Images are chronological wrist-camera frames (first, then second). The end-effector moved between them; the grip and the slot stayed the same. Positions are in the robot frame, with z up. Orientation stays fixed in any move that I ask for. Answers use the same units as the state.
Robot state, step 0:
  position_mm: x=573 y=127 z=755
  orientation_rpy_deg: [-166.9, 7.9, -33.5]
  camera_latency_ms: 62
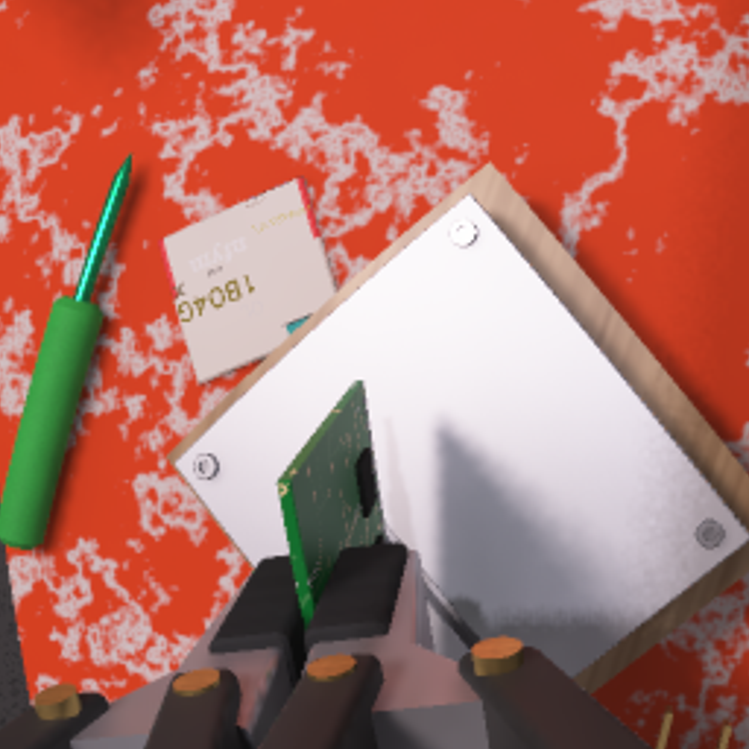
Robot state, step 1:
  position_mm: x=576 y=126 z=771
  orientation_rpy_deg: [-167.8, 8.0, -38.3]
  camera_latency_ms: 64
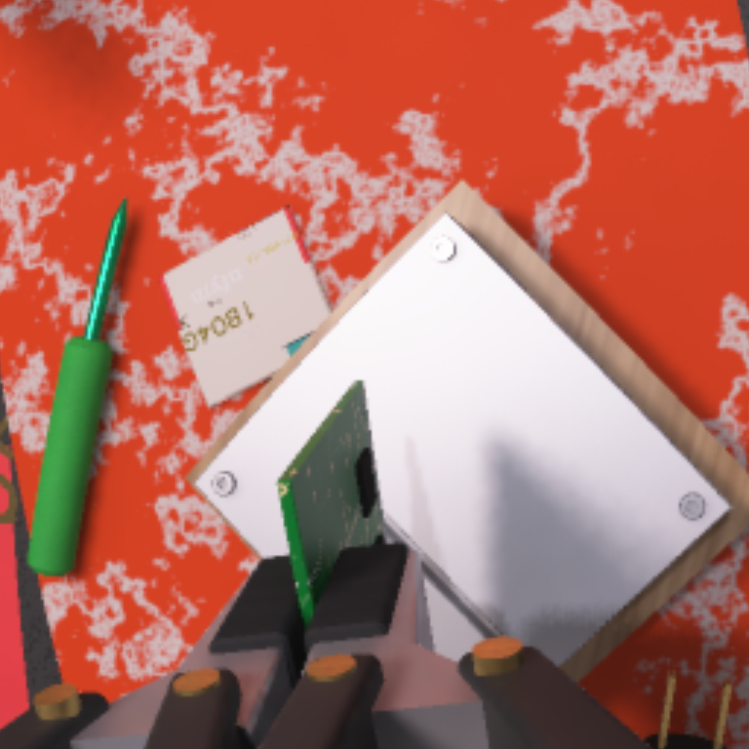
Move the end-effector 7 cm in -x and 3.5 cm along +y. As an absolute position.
x=506 y=161 z=771

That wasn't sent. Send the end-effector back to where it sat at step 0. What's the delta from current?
x=-3 y=1 z=-16

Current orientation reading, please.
[-167.8, 8.0, -38.3]
